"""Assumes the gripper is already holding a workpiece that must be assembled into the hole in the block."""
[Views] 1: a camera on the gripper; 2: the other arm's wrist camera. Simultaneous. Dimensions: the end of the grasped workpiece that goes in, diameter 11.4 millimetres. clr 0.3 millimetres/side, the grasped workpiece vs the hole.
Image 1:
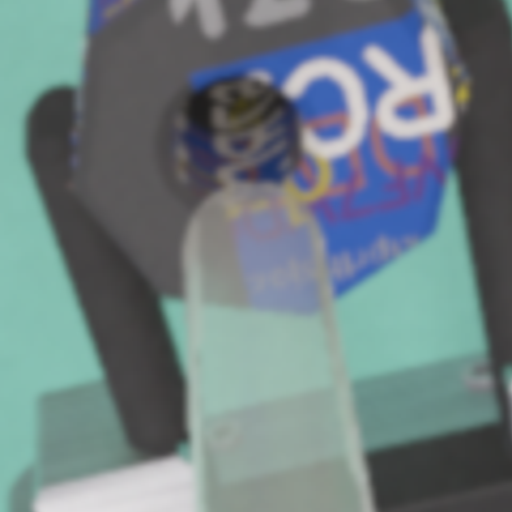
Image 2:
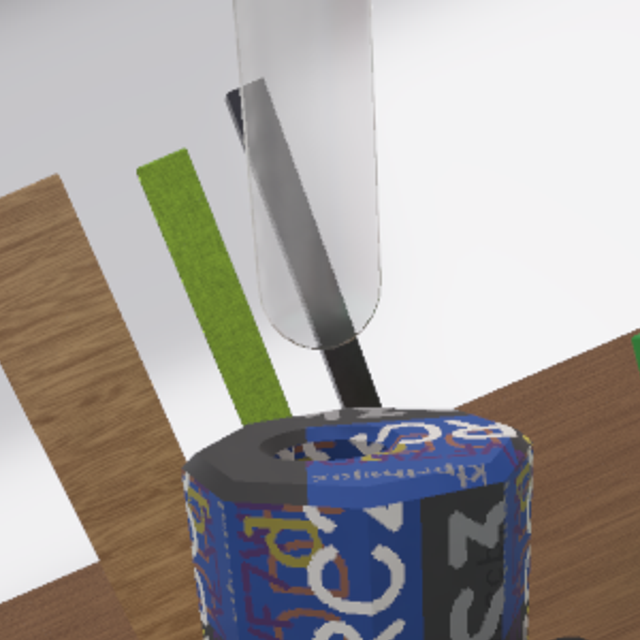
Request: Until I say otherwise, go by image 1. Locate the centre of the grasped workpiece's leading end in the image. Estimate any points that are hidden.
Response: (250, 225)

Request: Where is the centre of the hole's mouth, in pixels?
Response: (238, 147)

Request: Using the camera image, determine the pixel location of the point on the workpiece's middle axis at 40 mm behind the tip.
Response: (278, 472)

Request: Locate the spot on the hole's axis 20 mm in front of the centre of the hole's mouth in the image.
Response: (248, 243)

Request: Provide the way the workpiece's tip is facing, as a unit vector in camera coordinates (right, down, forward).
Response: [-0.02, -0.57, 0.82]

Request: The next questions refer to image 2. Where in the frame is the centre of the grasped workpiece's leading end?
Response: (323, 348)

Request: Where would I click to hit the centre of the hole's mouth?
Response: (330, 442)

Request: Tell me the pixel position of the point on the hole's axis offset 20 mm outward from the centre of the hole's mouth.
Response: (316, 227)

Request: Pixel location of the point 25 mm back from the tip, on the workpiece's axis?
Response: (304, 37)

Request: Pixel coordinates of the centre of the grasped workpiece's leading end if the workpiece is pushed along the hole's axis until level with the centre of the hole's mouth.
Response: (330, 449)

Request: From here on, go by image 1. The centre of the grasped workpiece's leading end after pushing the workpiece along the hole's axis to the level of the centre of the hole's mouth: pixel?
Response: (245, 180)

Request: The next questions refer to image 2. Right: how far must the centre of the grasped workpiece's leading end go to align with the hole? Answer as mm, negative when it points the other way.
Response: 0.1

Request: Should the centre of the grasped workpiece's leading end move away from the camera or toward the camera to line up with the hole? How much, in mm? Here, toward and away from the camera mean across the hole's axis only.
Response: Away, 3.1 mm

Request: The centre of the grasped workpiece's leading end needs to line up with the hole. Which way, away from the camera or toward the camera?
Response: Away
